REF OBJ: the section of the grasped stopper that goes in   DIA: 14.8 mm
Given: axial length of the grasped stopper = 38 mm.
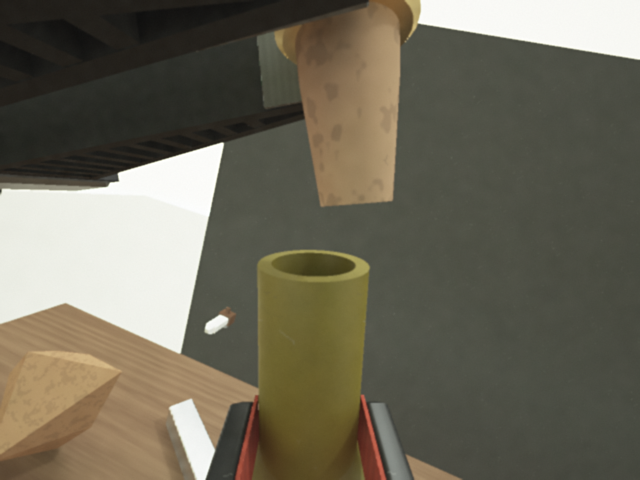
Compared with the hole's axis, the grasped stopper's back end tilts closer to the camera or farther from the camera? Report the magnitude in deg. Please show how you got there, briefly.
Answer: Tip at (355, 203)
20 mm back along its center line: (347, 69)
If it were straight, that would be at (364, 65)
The difference has a component of 3.0 px farther from the camera
At about 3.25 px/mm, that's 3.0 / 3.25 = 0.9 mm
Its back end leans asin(0.9 / 20) = 3° that way, so its tip points closer to the camera
=> 3° farther
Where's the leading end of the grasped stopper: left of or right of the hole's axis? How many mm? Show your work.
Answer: Tip at (355, 203), hole at (313, 262)
Gap along the axis ≈ 11.4 mm
Pushed straight in, it lands at (351, 272)
Its miss has a component of 38.4 px right
Scale that way ≈ 5.68 px/mm
Offset = 38.4 / 5.68 = 6.8 mm
=> 6.8 mm right
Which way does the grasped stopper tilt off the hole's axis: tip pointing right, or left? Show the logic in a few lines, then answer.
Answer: Tip at (355, 203)
20 mm back along its center line: (347, 69)
If it were straight, that would be at (364, 65)
The difference has a component of 15.8 px left
At about 6.83 px/mm, that's 15.8 / 6.83 = 2.3 mm
Its back end leans asin(2.3 / 20) = 7° that way, so its tip points right
=> Right
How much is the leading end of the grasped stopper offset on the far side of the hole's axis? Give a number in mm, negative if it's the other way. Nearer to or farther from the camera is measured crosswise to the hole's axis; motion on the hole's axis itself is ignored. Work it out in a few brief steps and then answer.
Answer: Tip at (355, 203), hole at (313, 262)
Gap along the axis ≈ 11.4 mm
Pushed straight in, it lands at (351, 272)
Its miss has a component of 7.5 px closer to the camera
Scale that way ≈ 1.66 px/mm
Offset = 7.5 / 1.66 = 4.5 mm
=> -4.5
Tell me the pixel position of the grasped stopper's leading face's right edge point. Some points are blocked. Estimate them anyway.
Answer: (391, 200)
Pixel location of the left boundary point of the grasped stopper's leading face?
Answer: (320, 206)
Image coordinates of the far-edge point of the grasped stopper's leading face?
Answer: (353, 203)
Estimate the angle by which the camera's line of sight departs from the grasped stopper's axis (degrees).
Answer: 89
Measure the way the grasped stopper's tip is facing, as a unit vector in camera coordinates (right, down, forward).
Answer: [0.08, 0.99, 0.12]
